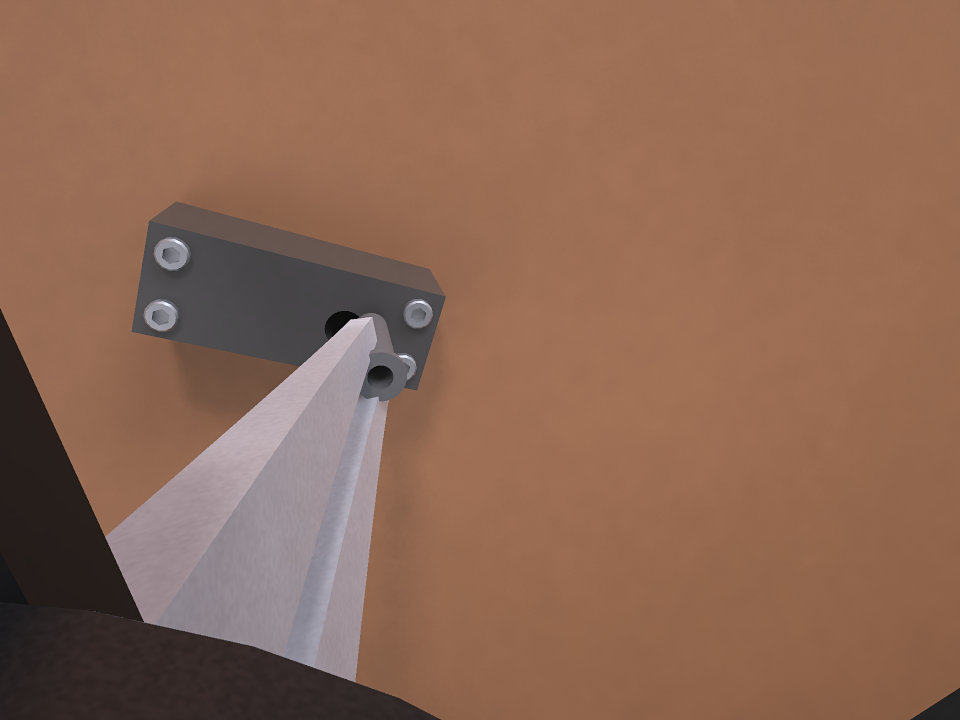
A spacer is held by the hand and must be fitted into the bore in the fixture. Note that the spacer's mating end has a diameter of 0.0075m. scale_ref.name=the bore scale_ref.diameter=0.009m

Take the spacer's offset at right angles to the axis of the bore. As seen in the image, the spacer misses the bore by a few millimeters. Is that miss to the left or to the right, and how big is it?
To the right, 6 mm
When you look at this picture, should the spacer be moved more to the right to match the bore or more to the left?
left
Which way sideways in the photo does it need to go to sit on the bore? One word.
left
